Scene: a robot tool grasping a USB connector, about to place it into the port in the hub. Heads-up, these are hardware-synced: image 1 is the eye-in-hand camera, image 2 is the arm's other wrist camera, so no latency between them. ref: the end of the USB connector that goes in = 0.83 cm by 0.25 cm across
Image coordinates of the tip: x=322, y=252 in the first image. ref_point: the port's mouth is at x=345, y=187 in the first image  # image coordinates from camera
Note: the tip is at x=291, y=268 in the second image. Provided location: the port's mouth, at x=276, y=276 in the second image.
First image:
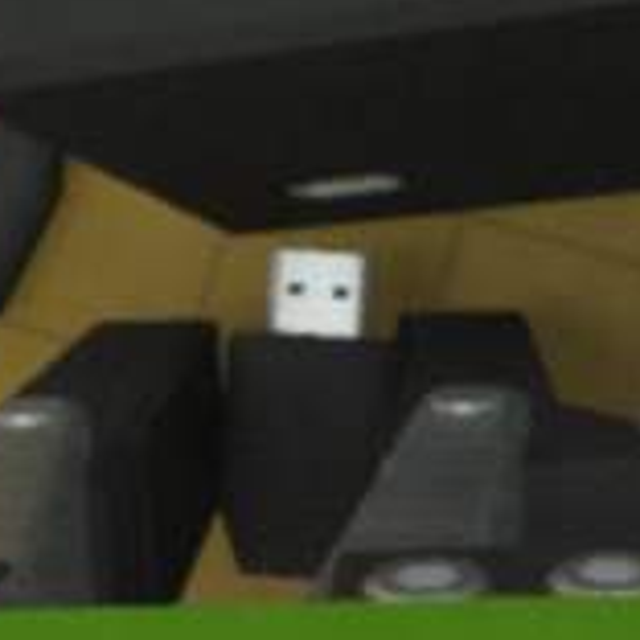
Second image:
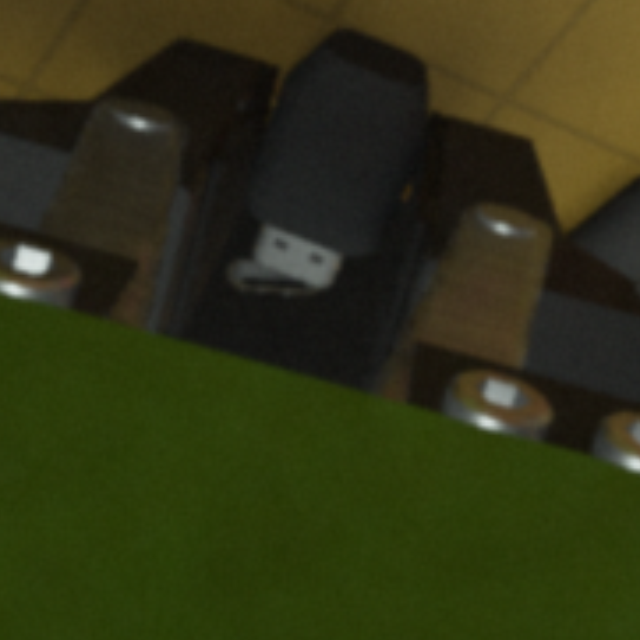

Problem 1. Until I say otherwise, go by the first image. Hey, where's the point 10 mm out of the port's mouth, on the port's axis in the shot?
x=348, y=302
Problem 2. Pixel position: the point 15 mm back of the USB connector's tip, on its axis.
x=309, y=435
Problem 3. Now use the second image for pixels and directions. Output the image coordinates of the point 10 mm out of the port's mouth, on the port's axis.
x=293, y=206
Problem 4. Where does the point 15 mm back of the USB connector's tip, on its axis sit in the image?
x=338, y=153
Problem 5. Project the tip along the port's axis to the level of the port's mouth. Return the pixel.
x=279, y=315
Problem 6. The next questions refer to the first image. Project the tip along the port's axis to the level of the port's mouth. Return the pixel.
x=320, y=172
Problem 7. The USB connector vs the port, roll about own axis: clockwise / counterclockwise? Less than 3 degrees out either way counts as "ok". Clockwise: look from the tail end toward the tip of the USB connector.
clockwise
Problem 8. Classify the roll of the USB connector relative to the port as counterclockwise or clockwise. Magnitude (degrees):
19 degrees clockwise
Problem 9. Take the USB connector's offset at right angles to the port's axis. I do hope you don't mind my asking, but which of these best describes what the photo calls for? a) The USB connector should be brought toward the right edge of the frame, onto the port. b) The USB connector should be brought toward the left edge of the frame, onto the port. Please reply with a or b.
a
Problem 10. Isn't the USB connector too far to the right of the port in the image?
No
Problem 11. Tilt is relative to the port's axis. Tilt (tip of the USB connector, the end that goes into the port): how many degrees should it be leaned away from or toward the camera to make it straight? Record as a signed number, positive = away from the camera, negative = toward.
5°
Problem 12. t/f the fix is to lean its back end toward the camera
true
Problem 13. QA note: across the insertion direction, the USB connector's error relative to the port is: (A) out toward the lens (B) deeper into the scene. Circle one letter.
A
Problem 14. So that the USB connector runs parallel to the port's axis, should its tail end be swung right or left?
right
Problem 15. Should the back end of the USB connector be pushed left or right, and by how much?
Right, 5°
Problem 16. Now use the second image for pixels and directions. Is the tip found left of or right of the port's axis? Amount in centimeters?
0.1 cm right
